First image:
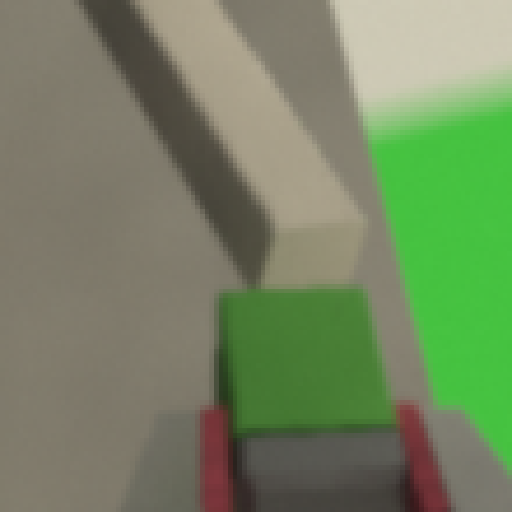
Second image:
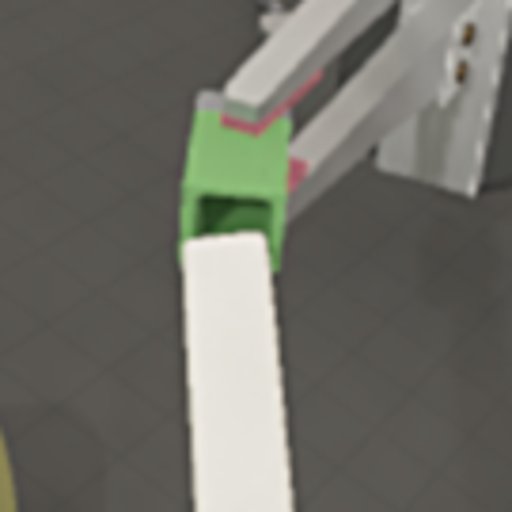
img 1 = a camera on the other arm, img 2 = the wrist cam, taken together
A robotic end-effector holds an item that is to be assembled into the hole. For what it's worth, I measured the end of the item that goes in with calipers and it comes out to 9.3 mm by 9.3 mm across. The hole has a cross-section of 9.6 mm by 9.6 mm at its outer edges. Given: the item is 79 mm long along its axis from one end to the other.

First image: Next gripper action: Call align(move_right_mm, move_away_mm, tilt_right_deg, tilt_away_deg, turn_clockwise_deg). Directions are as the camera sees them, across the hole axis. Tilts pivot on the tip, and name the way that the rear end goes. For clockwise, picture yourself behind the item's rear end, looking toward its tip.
align(-3.2, -0.7, 16, 11, 10)
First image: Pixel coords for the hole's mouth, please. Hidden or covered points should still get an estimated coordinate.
(289, 345)
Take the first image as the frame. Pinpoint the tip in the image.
(311, 264)
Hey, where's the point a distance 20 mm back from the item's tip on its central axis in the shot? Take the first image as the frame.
(224, 127)
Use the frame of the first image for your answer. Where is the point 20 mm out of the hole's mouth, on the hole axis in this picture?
(264, 210)
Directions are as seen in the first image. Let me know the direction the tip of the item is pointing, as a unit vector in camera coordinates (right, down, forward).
[0.38, 0.64, -0.67]
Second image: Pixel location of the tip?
(227, 261)
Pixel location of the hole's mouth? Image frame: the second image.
(232, 229)
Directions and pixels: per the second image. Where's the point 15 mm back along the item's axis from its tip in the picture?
(235, 370)
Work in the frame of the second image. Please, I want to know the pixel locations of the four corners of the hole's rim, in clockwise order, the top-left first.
(195, 193), (273, 200), (267, 263), (191, 257)
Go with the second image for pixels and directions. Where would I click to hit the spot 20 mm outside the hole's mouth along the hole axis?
(221, 328)
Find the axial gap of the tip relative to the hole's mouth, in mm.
12
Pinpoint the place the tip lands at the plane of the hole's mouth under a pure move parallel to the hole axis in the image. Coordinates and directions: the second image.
(233, 207)
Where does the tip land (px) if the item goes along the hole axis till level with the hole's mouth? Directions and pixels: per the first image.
(327, 344)
